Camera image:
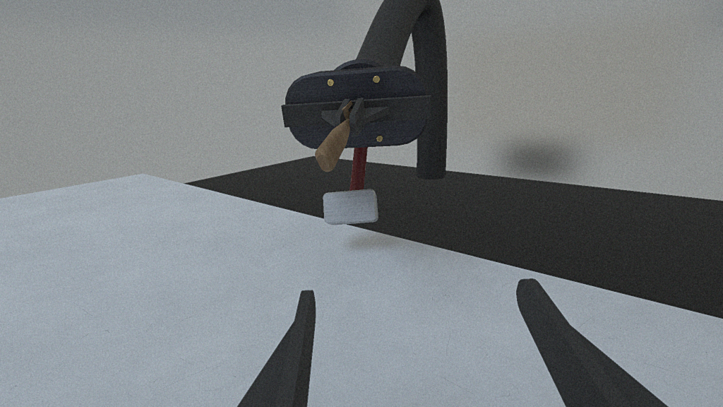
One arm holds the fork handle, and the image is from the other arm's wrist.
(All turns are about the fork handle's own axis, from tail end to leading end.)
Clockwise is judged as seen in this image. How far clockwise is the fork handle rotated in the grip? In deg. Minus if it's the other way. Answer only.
-19

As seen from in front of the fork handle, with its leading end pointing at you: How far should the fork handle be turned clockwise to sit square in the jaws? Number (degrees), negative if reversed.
19

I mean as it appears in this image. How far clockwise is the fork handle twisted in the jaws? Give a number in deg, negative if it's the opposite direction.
-19

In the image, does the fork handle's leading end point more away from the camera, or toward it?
Toward
